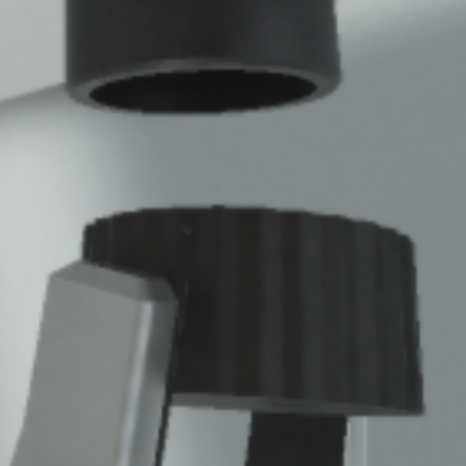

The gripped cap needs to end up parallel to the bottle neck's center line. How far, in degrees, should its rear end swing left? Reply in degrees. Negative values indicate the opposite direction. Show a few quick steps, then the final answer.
Leading end at (245, 240)
10 mm back along its center line: (244, 320)
If it were straight, that would be at (249, 320)
The difference has a component of 5.3 px left
At about 7.74 px/mm, that's 5.3 / 7.74 = 0.7 mm
Its rear end leans asin(0.7 / 10) = 4° that way, so its leading end points right
Final answer: -4
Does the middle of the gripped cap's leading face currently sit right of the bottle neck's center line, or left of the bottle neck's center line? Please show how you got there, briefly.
Leading end at (245, 240), bottle neck at (202, 93)
Gap along the axis ≈ 19.2 mm
Pushed straight on, it lands at (237, 97)
Its miss has a component of 34.8 px right
Scale that way ≈ 7.26 px/mm
Offset = 34.8 / 7.26 = 4.8 mm
Final answer: right
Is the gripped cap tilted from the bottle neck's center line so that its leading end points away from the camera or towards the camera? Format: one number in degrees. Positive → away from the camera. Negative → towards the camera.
7
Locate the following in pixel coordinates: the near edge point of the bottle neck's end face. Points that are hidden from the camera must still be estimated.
(198, 65)
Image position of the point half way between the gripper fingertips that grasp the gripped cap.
(236, 271)
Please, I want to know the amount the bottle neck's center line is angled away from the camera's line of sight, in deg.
79 degrees
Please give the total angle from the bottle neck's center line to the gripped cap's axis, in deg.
8 degrees
